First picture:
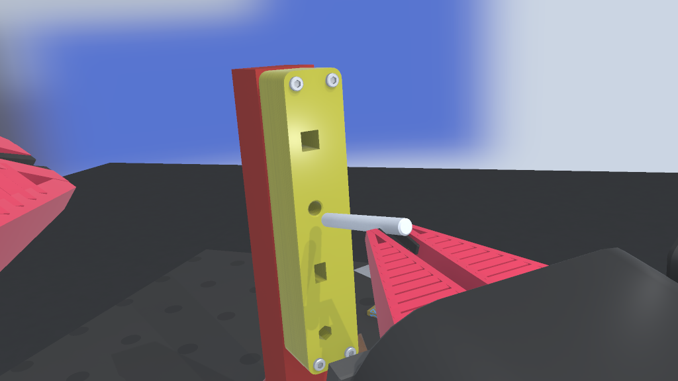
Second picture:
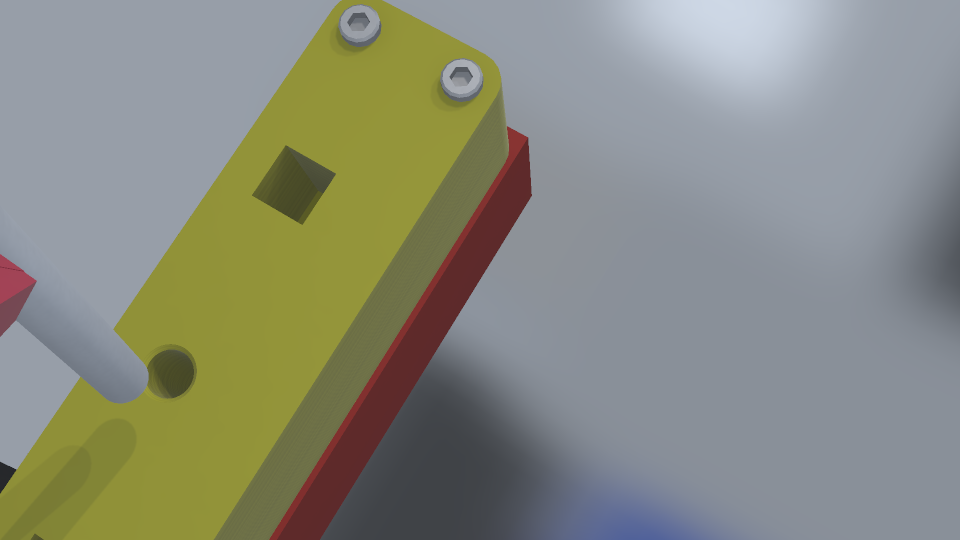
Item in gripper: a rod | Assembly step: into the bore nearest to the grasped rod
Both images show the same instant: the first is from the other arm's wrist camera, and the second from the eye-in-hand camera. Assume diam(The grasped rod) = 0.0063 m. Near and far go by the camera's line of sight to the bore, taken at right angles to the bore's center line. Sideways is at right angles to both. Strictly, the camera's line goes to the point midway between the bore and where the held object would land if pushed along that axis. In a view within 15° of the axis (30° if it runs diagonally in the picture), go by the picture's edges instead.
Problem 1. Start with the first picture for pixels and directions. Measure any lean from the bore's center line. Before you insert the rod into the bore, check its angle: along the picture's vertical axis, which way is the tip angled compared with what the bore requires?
Down

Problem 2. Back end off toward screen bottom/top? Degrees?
Toward screen top, 9°

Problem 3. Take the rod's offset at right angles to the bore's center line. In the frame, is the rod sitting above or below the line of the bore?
Below

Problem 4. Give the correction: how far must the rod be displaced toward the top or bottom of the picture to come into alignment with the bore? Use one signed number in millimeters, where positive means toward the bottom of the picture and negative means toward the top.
-2.4 mm

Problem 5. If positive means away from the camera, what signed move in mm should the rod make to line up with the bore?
-1.6 mm

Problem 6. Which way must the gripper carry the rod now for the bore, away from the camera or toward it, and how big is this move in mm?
Toward the camera, 1.6 mm.

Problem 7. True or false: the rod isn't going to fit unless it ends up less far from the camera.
True

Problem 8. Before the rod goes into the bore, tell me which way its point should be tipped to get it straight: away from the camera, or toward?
Toward
